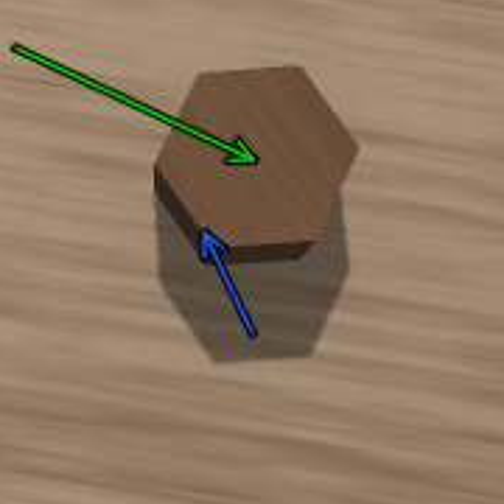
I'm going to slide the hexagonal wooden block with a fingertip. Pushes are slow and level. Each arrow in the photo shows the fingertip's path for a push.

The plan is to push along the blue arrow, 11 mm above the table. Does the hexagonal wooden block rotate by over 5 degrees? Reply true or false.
true
